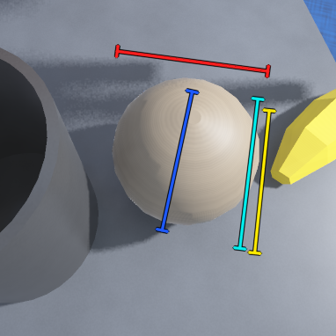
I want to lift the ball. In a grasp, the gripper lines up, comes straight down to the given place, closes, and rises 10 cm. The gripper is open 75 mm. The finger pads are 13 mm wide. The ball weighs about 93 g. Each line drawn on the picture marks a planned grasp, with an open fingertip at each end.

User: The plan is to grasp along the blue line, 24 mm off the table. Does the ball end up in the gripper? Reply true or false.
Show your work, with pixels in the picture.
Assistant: Open fingertips: (162, 230) and (192, 91)
Way in: clear.
The fingers overlap it by 43 mm from their tips.
Width at the pads: 66 mm
Once gripped, the pads press on it head-on.
Weight: about 93 g
Center of mass: (184, 150), 2 mm horizontally from the middle of where it's gripped
The pads can hold that.
Answer: true
